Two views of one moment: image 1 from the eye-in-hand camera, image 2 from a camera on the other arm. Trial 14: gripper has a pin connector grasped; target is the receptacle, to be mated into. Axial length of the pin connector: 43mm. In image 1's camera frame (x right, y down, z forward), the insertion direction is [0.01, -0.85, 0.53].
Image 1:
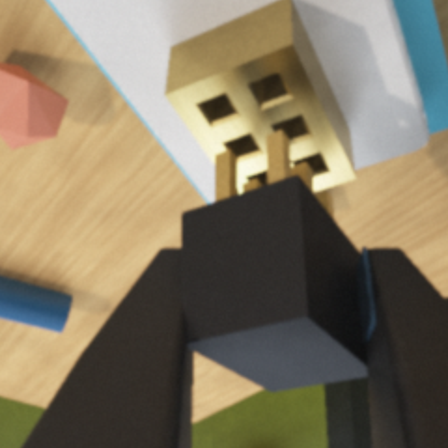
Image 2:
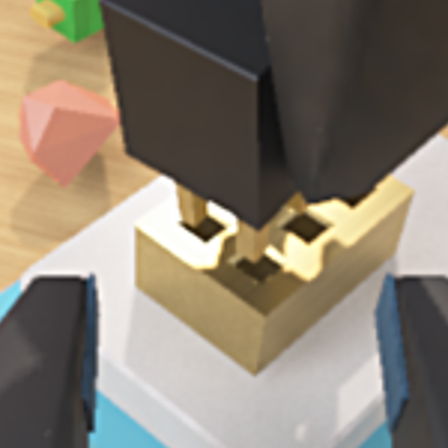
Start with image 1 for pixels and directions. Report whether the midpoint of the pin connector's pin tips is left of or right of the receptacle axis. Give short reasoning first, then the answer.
Tip at (276, 177), receptacle at (267, 140)
Gap along the axis ≈ 7.7 mm
Pushed straight in, it lands at (276, 151)
Its miss has a component of 8.9 px right
Scale that way ≈ 4.44 px/mm
Offset = 8.9 / 4.44 = 2.0 mm
=> Right
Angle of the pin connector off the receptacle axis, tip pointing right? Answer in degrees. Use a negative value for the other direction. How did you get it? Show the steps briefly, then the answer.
Tip at (276, 177)
30 mm back along its center line: (283, 300)
If it were straight, that would be at (279, 290)
The difference has a component of 3.7 px right
At about 5.04 px/mm, that's 3.7 / 5.04 = 0.7 mm
Its back end leans asin(0.7 / 30) = 1° that way, so its tip points left
=> -1
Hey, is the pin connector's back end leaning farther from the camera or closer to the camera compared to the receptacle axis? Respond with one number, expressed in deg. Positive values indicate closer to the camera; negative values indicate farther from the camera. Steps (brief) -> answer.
If it were straight, the pin connector would be seen about 47° from end-on
It's seen about 55° from end-on
Its back end leans 55 - 47 = 8° farther from the camera, so its tip points closer to the camera
=> -8
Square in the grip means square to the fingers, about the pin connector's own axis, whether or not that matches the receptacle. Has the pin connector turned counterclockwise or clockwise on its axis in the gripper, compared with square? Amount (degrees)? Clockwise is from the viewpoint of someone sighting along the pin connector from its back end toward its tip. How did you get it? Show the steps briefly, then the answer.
Across its tip, its midline runs from (245, 187) to (309, 166)
Square in the fingers, that would run from (241, 177) to (312, 176)
So it's rolled about 29° counterclockwise
=> Counterclockwise, 29°
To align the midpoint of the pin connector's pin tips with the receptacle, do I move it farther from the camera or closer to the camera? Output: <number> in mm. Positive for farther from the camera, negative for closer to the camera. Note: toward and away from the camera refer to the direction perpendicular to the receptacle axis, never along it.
-3.7
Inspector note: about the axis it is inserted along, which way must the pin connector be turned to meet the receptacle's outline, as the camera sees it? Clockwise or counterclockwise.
clockwise
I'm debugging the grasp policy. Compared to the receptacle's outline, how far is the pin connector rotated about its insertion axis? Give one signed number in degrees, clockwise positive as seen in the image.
-3°
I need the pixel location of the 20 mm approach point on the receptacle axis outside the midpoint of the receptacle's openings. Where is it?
(267, 209)
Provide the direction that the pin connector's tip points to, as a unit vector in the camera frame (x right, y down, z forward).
[-0.02, -0.91, 0.41]
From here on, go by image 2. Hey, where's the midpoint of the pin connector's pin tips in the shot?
(269, 186)
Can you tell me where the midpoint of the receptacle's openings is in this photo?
(278, 206)
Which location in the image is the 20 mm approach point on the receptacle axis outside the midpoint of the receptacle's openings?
(293, 112)
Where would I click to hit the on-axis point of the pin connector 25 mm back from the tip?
(268, 65)
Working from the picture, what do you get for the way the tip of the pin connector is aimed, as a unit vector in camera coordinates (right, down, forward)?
[0.08, 0.54, 0.84]
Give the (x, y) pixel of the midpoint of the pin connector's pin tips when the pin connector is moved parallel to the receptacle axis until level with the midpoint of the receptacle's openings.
(264, 219)
